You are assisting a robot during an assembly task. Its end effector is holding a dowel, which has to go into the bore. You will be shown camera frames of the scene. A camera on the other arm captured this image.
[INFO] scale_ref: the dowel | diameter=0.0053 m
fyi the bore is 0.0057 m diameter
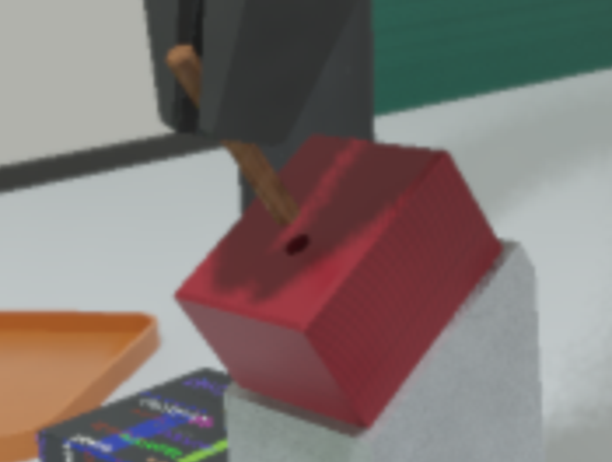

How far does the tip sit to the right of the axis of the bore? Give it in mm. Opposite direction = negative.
1.6
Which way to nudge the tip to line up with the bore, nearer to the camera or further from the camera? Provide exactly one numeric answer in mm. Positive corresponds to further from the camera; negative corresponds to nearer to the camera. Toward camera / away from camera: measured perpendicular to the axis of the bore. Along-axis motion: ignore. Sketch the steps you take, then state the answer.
Tip at (289, 217), bore at (297, 244)
Gap along the axis ≈ 5.9 mm
Pushed straight in, it lands at (302, 238)
Its miss has a component of 2.5 px further from the camera
Scale that way ≈ 2.73 px/mm
Offset = 2.5 / 2.73 = 0.9 mm
Answer: -0.9
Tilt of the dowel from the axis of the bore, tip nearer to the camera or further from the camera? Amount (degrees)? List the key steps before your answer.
If it were straight, the dowel would be seen about 58° from end-on
It's seen about 53° from end-on
Its rear end leans 58 - 53 = 5° nearer to the camera, so its tip points further from the camera
Answer: Further, 5°
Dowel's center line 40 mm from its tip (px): (191, 73)
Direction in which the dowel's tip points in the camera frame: [0.46, 0.69, 0.56]
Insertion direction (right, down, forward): [0.48, 0.74, 0.48]
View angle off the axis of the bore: 57°
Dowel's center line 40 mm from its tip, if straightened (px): (189, 64)
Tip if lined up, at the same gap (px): (284, 223)
